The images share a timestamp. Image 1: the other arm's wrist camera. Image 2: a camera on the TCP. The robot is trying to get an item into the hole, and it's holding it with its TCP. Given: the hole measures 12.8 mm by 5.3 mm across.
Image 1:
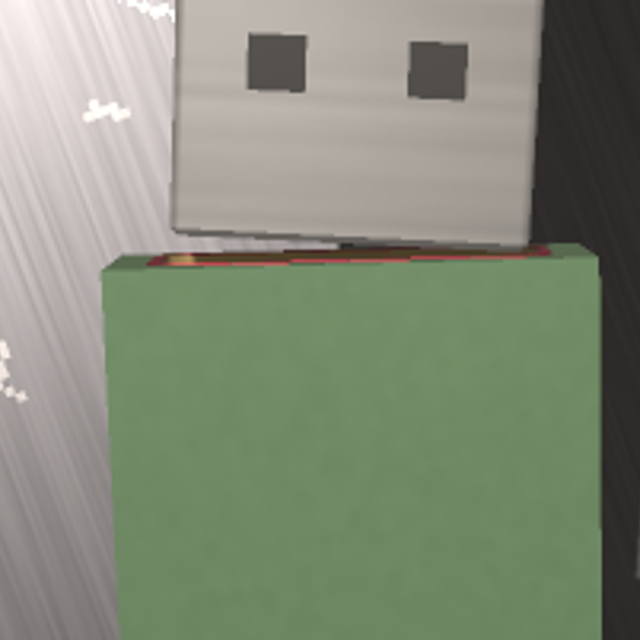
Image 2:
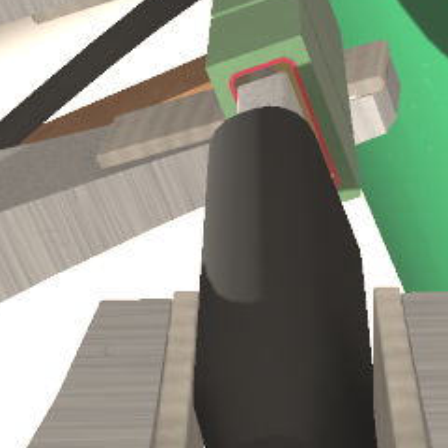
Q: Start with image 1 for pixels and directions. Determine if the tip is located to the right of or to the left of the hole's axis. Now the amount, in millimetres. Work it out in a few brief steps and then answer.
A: Tip at [349, 238], hole at [349, 256]
Gap along the axis ≈ 0.6 mm
Pushed straight in, it lands at [350, 256]
Its miss has a component of 0.0 px right
Scale that way ≈ 29.28 px/mm
Offset = 0.0 / 29.28 = 0.0 mm
Final answer: 0.0 mm

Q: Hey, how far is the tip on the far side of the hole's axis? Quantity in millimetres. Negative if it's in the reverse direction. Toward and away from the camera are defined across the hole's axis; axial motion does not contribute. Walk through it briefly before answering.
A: Image 1: tip at [349, 238], hole at [349, 256]
Image 2: tip at [285, 135], hole at [284, 133]
Let g be the gap along the axis, d the offset away from image 1's camera, and s the offset to the right in image 1
s ≈ 0.0 mm
In image 1 it looks 0.6 mm out along the axis: 1.0 g + 0.06 d = 0.6
In image 2 it looks 0.0 mm across the axis (right is positive): 0.95 d + 0.32 s = 0.0
Solving: g = 0.6 mm, d = 0.0 mm
Final answer: 0.0

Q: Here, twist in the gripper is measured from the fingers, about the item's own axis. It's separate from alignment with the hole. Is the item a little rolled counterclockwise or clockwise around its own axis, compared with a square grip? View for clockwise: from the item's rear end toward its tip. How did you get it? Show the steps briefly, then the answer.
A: Across its tip, its midline runs from [173, 230] to [524, 247]
Square in the fingers, that would run from [185, 226] to [519, 251]
So it's rolled about 19° counterclockwise
Final answer: counterclockwise

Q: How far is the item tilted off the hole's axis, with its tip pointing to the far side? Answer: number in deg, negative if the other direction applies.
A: 1
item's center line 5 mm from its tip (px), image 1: [356, 87]
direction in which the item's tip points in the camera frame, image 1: [-0.05, 0.96, 0.27]
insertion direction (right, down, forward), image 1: [0.03, 0.97, 0.24]
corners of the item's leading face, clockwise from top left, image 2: [236, 85], [286, 69], [331, 184], [284, 199]
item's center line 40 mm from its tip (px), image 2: [291, 418]
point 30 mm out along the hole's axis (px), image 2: [289, 298]
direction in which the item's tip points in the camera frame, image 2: [0.00, -0.48, 0.88]
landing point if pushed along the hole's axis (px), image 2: [284, 133]

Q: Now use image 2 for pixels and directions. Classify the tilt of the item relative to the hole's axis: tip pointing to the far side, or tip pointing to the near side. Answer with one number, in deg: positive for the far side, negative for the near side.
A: -4

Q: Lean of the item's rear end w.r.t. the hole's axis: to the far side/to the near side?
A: far side
